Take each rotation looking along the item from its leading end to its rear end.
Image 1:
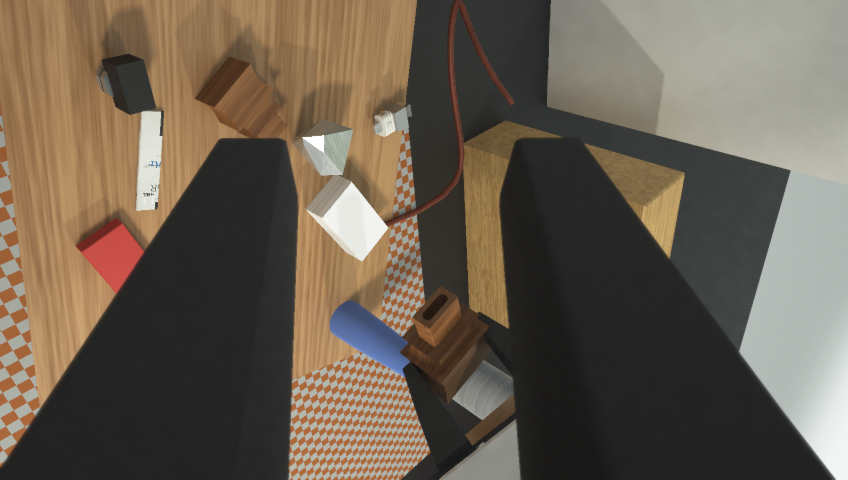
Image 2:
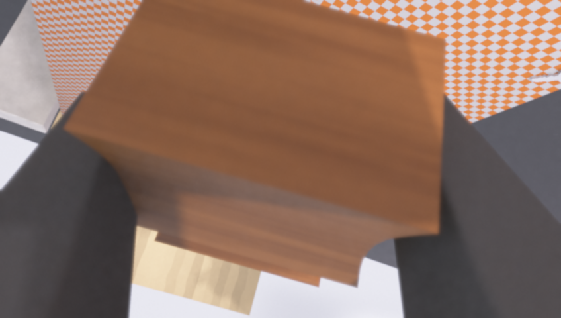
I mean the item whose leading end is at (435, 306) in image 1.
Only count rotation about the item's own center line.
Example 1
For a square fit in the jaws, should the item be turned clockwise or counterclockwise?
clockwise

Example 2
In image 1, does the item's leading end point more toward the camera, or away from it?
toward

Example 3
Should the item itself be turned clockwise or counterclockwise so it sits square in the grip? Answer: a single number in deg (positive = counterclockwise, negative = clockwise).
-16
